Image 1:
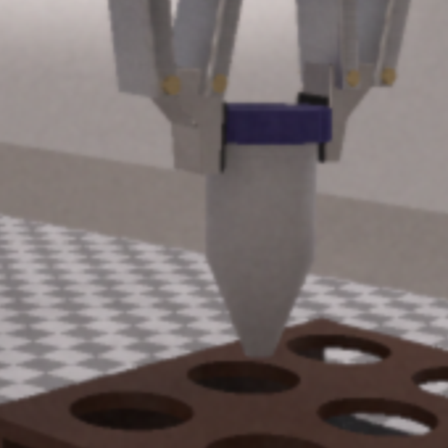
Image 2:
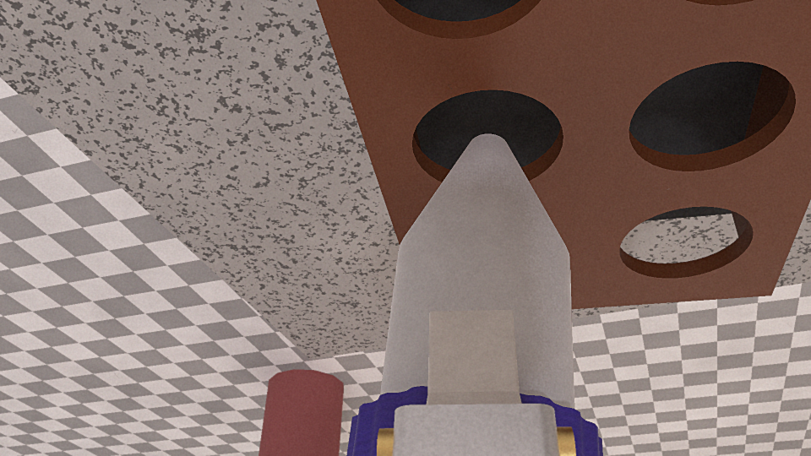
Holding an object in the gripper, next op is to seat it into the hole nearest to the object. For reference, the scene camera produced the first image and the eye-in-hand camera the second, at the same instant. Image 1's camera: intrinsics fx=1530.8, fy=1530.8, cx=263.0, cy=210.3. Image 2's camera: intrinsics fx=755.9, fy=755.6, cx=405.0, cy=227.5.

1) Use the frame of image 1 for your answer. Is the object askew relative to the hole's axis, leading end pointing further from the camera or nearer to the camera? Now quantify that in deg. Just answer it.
Nearer, 3 degrees
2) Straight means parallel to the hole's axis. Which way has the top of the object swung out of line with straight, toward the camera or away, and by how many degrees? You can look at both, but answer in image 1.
Away from the camera, 3°
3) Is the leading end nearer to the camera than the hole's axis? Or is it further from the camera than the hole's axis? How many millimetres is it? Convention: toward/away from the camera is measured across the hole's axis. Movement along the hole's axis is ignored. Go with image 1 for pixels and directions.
Further, 3.7 mm
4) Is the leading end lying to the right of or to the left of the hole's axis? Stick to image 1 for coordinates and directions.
Right
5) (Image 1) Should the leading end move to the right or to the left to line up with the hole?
Left
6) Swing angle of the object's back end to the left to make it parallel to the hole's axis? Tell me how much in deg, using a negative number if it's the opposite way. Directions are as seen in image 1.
-3
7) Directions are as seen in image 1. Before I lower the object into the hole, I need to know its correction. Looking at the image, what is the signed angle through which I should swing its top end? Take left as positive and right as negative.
-3°
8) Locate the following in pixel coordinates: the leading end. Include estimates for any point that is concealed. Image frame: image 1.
[258, 354]
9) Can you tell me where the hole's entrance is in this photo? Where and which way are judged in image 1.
[243, 376]
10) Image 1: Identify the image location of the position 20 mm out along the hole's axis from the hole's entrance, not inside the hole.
[248, 300]
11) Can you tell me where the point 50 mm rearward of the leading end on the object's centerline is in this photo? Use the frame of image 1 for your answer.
[261, 161]
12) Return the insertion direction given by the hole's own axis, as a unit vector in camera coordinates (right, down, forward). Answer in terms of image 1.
[-0.06, 0.98, 0.18]
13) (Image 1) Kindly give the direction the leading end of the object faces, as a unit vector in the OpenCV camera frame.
[-0.01, 0.99, 0.12]
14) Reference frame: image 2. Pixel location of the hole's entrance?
[487, 144]
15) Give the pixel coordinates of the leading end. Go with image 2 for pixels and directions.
[488, 146]
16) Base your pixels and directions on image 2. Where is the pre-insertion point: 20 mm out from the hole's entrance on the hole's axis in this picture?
[491, 227]
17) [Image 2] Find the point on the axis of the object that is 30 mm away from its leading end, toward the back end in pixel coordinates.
[481, 284]
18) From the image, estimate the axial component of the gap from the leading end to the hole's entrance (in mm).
5.1 mm
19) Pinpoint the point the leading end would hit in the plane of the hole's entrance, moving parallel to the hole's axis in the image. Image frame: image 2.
[487, 126]
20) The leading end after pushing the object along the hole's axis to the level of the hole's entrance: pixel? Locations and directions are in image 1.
[257, 373]
